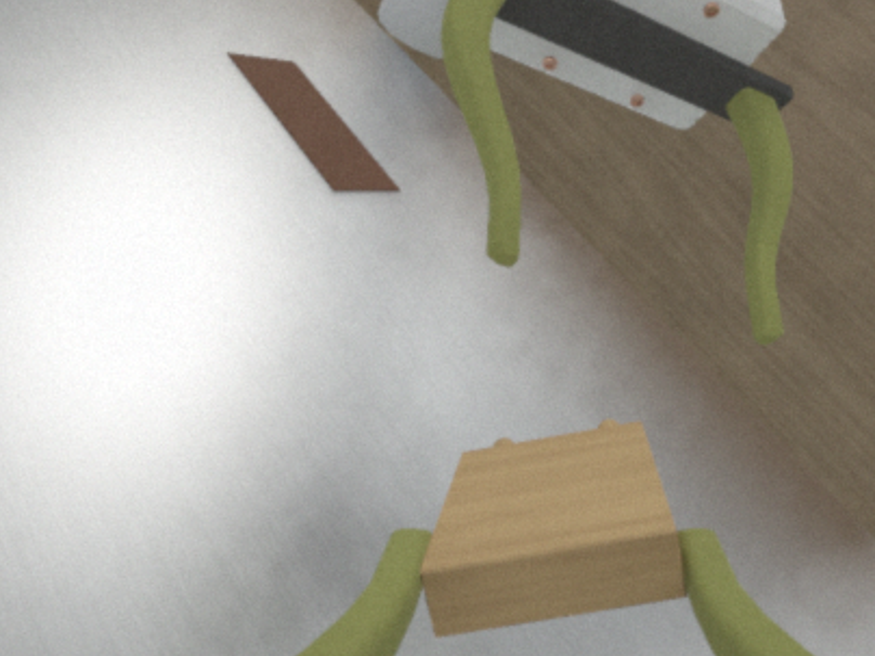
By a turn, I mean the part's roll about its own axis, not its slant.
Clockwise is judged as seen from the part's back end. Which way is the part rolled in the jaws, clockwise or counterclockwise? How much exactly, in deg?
counterclockwise, 11°
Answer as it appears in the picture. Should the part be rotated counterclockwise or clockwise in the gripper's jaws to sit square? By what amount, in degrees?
clockwise, 11°
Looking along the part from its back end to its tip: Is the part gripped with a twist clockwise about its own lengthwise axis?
no
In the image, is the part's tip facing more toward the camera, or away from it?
away
